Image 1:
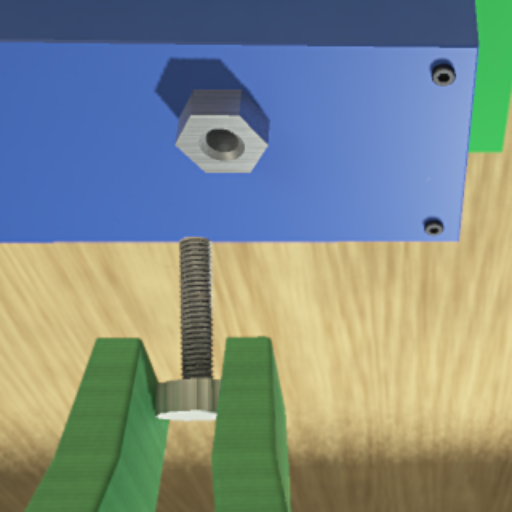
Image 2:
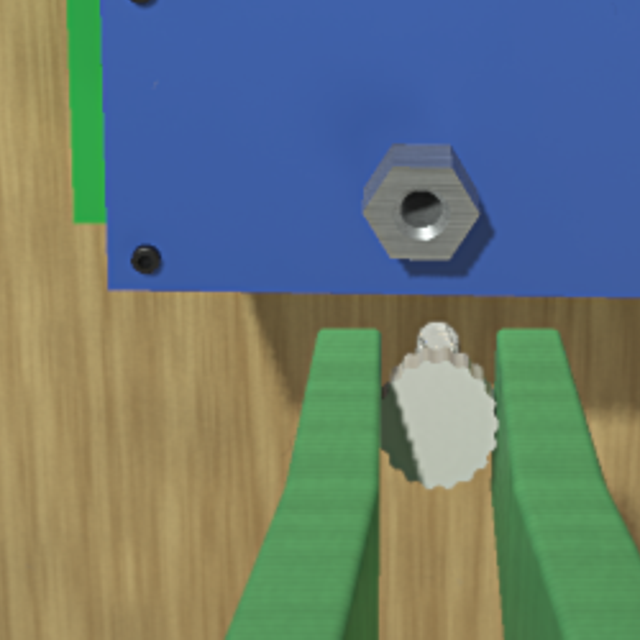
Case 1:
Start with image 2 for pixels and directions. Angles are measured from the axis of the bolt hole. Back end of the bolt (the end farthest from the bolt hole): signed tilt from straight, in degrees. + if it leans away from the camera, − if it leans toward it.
-20°

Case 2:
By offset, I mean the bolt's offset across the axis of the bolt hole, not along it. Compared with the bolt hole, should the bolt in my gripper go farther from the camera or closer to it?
It should go closer to the camera.

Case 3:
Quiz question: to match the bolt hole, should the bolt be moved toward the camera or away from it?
Toward it

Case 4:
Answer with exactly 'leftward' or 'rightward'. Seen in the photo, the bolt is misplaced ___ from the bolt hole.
rightward

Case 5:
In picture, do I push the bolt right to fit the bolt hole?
No
